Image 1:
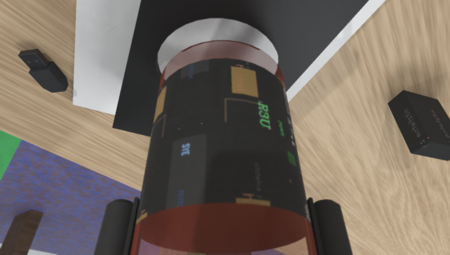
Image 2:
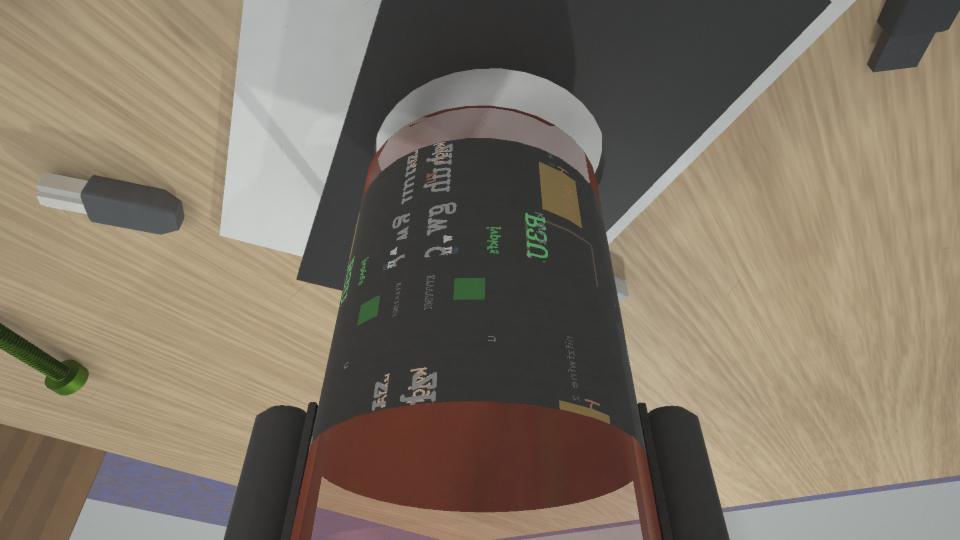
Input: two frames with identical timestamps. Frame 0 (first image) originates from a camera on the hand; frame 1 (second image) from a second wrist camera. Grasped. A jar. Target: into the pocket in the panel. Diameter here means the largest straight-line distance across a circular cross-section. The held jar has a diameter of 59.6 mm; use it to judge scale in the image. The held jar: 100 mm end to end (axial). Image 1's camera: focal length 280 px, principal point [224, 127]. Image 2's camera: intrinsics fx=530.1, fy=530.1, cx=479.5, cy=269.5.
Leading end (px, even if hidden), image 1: [222, 88]
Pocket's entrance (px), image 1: [218, 73]
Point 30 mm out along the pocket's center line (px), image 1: [217, 119]
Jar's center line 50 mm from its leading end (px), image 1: [223, 181]
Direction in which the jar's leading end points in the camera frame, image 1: [-0.01, -0.81, 0.59]
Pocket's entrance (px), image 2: [489, 172]
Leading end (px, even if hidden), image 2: [481, 198]
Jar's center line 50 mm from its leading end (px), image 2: [478, 370]
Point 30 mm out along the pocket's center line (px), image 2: [490, 257]
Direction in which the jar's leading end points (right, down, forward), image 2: [0.01, -0.79, 0.62]
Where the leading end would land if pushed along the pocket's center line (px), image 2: [481, 171]
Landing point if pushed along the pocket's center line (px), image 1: [222, 73]

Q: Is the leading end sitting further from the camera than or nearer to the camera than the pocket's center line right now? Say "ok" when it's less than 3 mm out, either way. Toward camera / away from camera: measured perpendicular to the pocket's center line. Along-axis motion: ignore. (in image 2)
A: ok

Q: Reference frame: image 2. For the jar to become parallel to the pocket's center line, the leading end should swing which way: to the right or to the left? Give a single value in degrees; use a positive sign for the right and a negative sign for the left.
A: -1

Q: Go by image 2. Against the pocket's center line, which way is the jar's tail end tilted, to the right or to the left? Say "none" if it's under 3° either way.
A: none

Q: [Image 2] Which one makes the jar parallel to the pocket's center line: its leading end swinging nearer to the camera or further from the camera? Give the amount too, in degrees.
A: Nearer, 1°
